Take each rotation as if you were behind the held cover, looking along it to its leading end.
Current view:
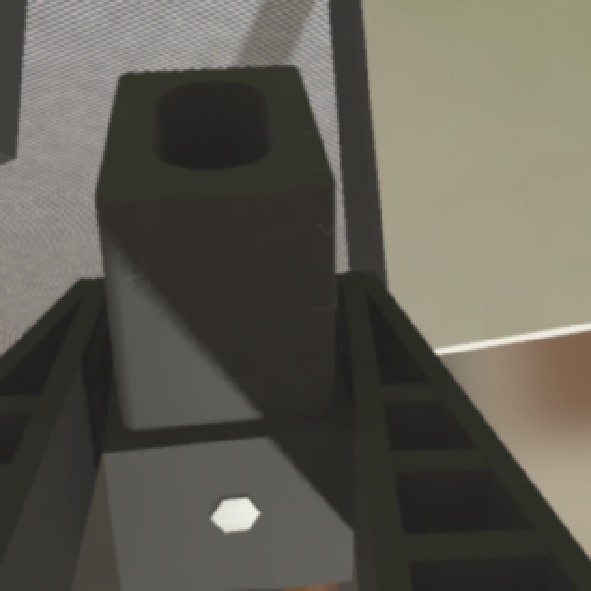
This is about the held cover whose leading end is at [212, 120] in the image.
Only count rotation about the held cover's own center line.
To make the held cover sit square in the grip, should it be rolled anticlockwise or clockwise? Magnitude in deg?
Anticlockwise, 6°

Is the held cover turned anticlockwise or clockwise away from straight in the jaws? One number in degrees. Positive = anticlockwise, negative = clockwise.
-6
